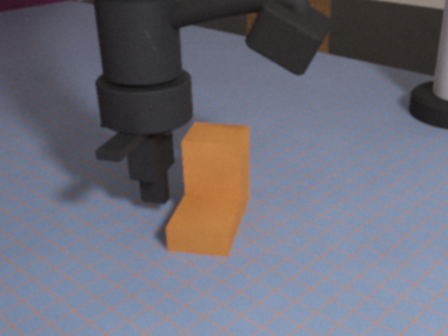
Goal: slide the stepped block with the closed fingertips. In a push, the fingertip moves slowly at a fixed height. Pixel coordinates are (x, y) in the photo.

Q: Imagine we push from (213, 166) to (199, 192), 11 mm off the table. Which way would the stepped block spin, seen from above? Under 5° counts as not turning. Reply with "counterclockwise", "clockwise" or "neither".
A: counterclockwise
